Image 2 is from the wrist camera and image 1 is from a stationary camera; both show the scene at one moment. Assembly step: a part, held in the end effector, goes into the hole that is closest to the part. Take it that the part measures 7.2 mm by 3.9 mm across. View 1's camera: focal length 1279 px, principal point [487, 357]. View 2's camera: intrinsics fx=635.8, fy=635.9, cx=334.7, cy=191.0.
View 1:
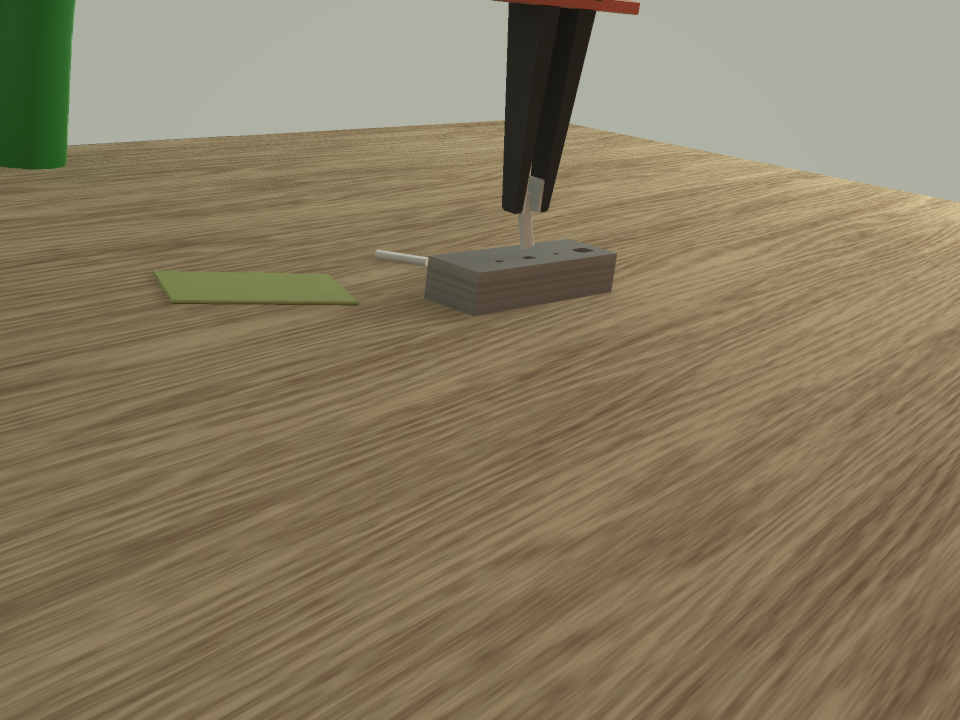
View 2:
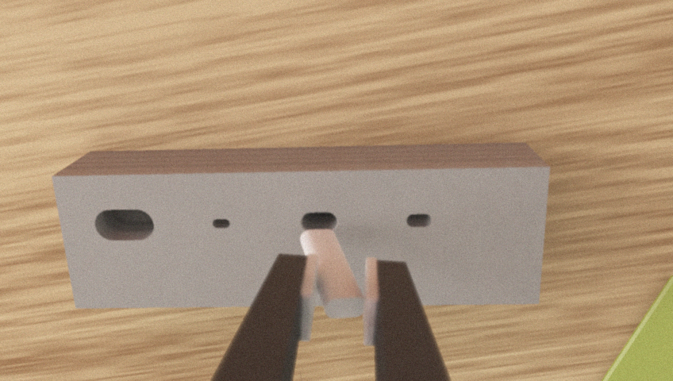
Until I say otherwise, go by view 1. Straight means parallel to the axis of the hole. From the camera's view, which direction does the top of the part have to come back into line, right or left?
Right
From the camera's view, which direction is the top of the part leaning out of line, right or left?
Left
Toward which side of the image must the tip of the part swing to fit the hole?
Left
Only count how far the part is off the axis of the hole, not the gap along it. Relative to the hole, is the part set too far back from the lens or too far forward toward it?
Too far back from the lens, 1.1 mm.
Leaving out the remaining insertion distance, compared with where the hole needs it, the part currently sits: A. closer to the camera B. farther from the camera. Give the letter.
B
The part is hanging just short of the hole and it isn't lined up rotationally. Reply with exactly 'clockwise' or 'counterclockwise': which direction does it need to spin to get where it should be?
counterclockwise
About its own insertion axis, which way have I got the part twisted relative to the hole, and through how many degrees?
Clockwise, through 5 degrees.
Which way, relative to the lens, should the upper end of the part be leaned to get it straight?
Away from the lens
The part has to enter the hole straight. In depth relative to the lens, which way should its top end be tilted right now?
Away from the lens
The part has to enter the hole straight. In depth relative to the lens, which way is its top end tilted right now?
Toward the lens
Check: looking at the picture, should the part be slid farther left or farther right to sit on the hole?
Farther right
